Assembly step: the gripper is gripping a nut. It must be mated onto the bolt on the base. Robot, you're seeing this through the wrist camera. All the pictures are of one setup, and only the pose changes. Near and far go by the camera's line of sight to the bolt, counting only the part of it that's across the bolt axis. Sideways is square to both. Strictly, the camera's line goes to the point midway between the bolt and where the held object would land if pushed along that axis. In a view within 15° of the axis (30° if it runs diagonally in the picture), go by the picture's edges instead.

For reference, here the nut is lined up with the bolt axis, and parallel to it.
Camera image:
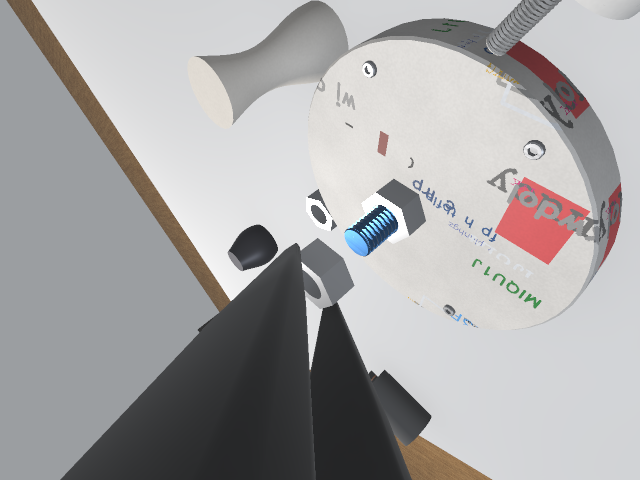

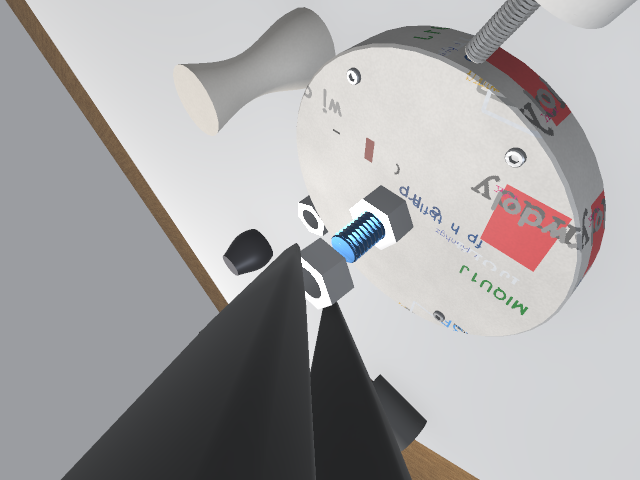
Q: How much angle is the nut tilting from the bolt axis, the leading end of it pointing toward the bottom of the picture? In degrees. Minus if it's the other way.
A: 4
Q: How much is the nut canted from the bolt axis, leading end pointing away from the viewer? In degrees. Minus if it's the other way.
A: 3
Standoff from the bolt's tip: 0.008 m

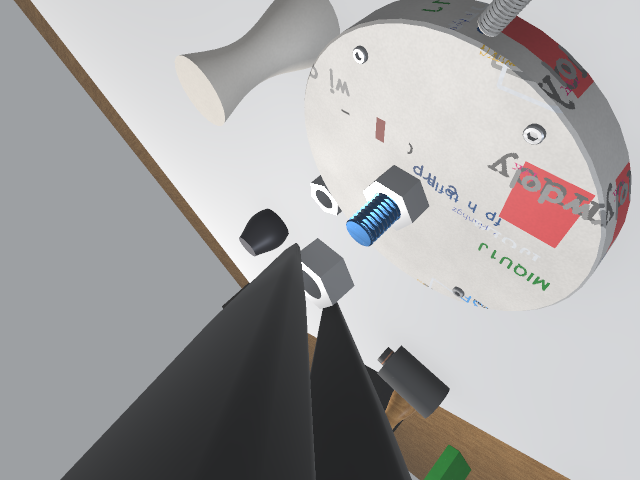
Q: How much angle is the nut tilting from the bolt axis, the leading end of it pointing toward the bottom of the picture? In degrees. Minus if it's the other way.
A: 3
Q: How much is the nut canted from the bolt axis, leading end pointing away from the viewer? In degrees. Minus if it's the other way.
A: 5
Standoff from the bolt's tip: 0.015 m

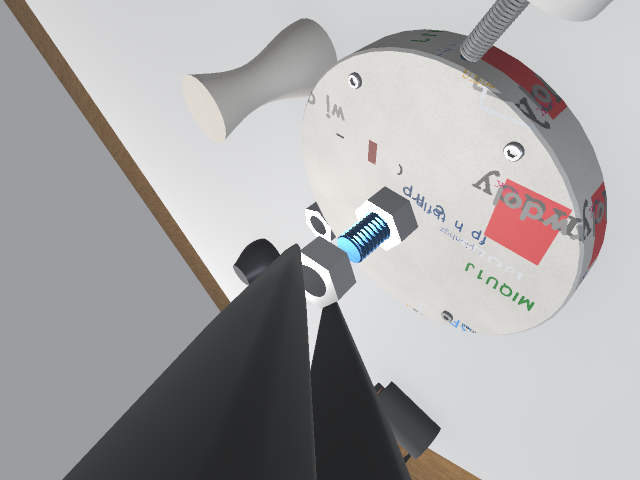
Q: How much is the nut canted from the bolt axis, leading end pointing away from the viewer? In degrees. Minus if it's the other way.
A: 12
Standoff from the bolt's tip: 0.010 m

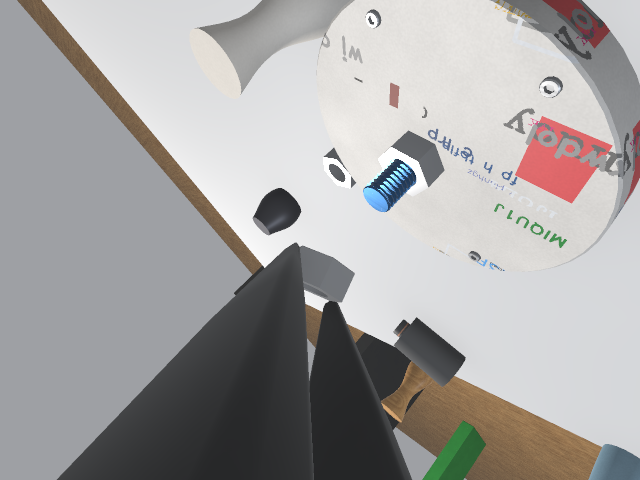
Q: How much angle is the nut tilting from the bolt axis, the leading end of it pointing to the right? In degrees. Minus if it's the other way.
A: -19
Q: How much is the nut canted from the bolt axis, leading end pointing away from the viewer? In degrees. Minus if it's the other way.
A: -5
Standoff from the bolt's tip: 0.028 m

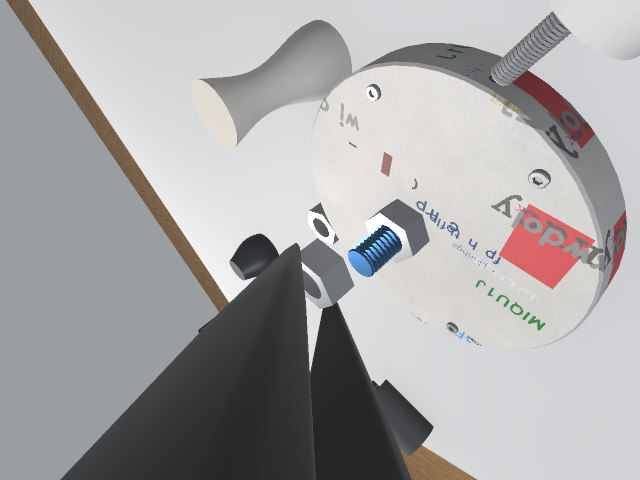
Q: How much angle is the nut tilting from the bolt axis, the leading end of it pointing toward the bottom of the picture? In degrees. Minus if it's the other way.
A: 0
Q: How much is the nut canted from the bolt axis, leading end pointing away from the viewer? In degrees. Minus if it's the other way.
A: 0
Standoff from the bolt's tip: 0.010 m

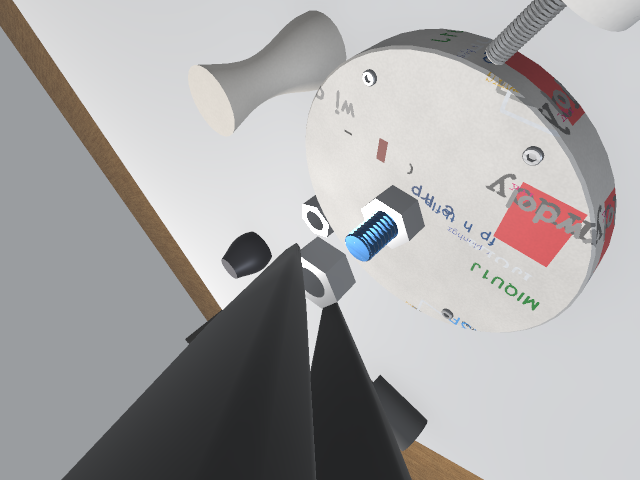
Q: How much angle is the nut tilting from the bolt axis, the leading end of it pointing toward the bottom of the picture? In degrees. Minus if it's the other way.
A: -2
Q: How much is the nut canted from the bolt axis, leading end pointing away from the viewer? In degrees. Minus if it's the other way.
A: 5
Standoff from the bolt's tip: 0.012 m
